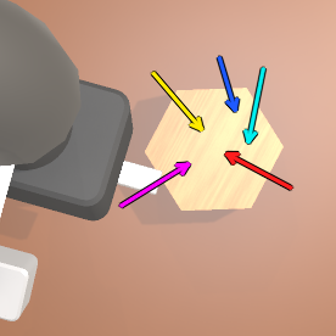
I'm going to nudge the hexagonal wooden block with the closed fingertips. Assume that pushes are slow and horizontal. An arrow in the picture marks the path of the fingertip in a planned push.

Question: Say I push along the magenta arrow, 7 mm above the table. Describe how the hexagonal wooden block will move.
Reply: It slides along with almost no turn.

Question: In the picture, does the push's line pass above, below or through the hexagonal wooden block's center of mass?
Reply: Through it

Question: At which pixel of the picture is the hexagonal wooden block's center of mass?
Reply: [214, 148]

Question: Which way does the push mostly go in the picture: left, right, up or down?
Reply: right

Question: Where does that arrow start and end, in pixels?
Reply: From [121, 205] to [187, 164]
